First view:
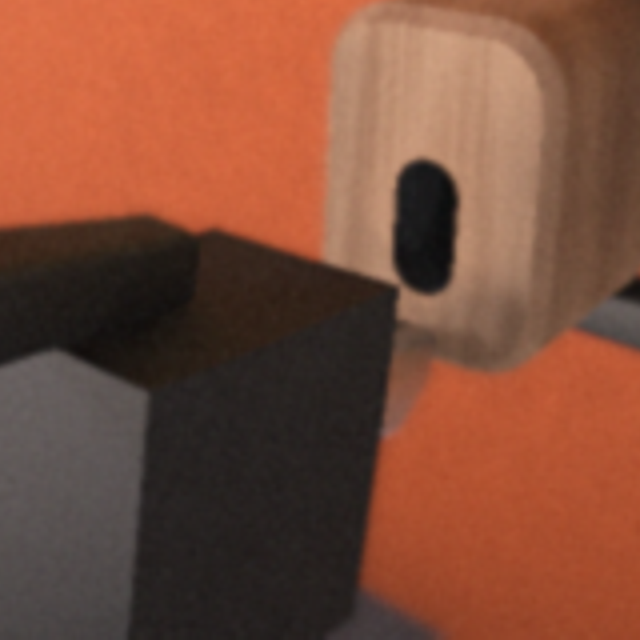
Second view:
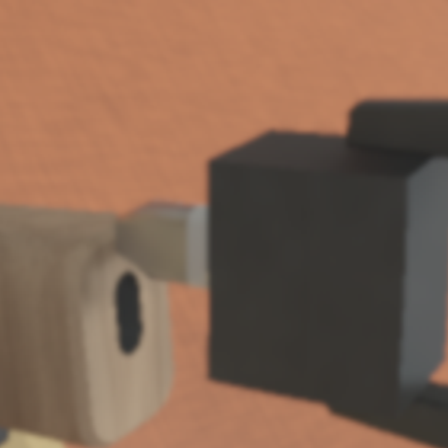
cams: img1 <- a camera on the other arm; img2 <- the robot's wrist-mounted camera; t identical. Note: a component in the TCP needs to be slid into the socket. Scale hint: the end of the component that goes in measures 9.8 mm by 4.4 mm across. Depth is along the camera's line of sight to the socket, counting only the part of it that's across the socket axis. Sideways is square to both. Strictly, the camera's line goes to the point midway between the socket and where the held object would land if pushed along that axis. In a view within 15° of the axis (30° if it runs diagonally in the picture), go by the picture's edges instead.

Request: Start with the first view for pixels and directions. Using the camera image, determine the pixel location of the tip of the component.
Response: (420,356)

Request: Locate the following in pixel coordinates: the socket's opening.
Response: (424,228)

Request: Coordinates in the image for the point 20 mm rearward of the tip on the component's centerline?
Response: (248,443)

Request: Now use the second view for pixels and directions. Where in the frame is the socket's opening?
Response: (129,313)

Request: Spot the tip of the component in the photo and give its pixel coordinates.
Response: (120,233)

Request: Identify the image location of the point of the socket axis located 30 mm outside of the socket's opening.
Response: (359,337)

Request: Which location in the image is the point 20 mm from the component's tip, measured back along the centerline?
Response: (271,257)

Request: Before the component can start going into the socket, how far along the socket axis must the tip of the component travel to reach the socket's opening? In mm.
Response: 0.3 mm

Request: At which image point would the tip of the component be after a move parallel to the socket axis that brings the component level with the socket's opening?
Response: (118,233)

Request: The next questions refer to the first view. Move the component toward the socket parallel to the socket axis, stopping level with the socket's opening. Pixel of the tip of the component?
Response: (423,354)

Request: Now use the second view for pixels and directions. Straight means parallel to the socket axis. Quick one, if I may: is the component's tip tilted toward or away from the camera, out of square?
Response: Toward

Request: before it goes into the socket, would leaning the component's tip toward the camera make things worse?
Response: yes

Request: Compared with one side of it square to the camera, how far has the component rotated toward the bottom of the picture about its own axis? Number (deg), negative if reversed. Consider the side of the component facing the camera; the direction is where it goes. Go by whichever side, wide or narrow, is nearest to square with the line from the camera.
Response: 22

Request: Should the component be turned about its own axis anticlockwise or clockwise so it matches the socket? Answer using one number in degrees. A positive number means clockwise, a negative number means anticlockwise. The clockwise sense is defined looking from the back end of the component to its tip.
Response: 0

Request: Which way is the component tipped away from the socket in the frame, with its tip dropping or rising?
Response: rising

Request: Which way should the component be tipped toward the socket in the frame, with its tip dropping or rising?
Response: dropping

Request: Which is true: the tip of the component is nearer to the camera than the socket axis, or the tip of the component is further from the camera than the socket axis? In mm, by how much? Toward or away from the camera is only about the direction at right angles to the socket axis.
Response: 4.4 mm nearer
